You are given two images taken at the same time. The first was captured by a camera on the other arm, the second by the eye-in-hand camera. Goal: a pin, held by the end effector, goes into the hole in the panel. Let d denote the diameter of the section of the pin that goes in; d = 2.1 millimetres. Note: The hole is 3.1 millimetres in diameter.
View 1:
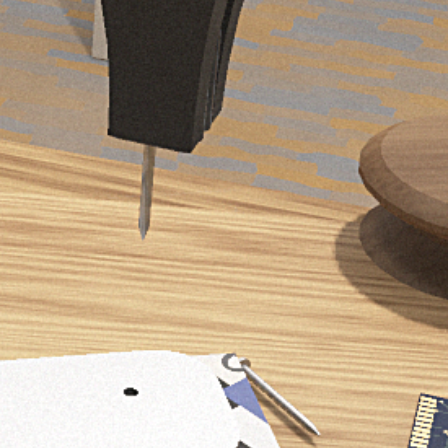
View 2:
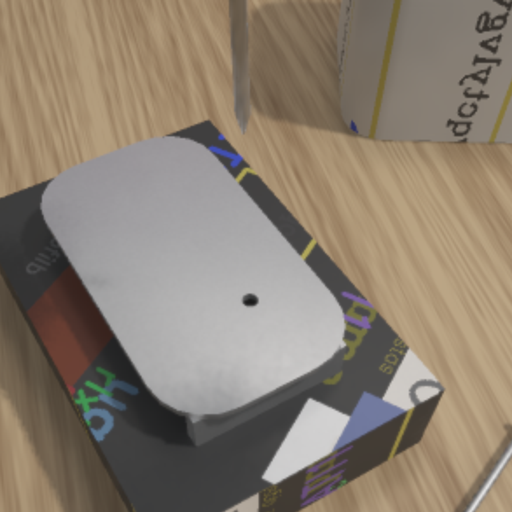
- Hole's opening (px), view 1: (130, 392)
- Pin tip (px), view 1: (142, 240)
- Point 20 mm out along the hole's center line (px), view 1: (138, 306)
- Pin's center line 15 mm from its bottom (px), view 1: (148, 169)
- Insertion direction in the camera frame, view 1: [-0.09, 0.87, 0.49]
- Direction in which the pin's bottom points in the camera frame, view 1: [-0.08, 0.85, 0.52]
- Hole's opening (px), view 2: (250, 300)
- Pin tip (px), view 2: (243, 134)
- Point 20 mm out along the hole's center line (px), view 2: (251, 217)
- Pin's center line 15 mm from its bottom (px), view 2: (238, 24)
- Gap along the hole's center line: 35.3 mm
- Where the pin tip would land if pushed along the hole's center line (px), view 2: (243, 300)
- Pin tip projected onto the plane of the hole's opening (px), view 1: (129, 395)
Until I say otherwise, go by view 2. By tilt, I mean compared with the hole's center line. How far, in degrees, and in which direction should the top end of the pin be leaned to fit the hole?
2° to the right
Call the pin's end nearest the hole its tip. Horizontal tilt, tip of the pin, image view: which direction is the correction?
Left
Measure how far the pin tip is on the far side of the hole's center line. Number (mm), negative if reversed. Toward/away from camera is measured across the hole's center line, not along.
-0.1
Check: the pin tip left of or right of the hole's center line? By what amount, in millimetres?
Left, 1.2 mm
